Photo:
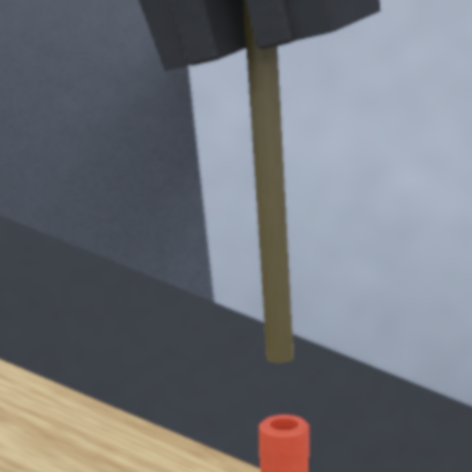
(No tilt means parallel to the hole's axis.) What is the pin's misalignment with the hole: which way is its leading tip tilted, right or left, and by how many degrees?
Right, 3.1 degrees
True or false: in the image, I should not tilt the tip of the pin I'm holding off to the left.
False
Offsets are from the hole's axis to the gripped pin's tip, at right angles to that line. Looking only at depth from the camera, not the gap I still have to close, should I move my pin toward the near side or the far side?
Toward the near side.
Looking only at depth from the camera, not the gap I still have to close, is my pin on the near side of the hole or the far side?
It's on the far side.
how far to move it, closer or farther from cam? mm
closer, 4 mm
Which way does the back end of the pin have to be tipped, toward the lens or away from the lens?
Toward the lens
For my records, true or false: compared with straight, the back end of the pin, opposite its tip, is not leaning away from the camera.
False
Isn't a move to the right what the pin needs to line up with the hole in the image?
Yes
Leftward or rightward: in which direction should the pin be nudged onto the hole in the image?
Rightward
